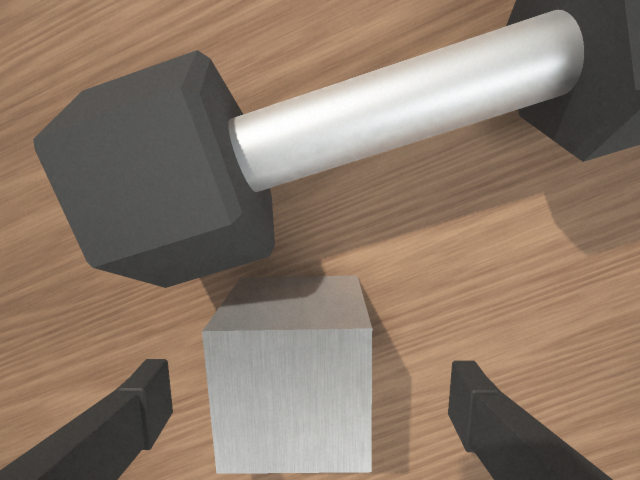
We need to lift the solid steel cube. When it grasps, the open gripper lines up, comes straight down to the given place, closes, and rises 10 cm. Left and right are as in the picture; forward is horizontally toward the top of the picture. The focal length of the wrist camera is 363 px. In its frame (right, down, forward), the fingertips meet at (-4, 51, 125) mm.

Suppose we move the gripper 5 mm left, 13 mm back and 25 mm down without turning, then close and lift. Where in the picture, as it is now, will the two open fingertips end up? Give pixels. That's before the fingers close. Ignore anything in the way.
(186, 378) and (415, 379)

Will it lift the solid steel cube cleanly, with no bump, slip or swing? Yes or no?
Yes

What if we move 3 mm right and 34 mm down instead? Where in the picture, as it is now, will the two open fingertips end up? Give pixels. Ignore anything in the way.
(209, 339) and (430, 340)
